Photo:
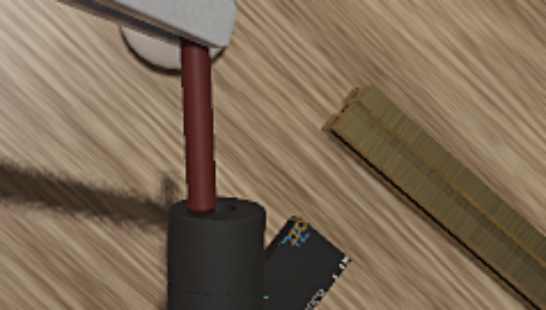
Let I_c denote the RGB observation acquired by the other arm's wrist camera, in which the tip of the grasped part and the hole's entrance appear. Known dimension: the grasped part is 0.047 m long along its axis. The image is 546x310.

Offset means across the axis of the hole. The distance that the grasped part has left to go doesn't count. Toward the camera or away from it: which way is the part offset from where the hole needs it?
Toward
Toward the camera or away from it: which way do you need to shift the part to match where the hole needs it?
Away
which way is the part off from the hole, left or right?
left
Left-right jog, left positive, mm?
-2 mm
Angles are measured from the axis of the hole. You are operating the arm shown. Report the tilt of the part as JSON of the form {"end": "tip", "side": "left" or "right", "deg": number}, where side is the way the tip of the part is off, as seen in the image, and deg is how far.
{"end": "tip", "side": "right", "deg": 3.1}
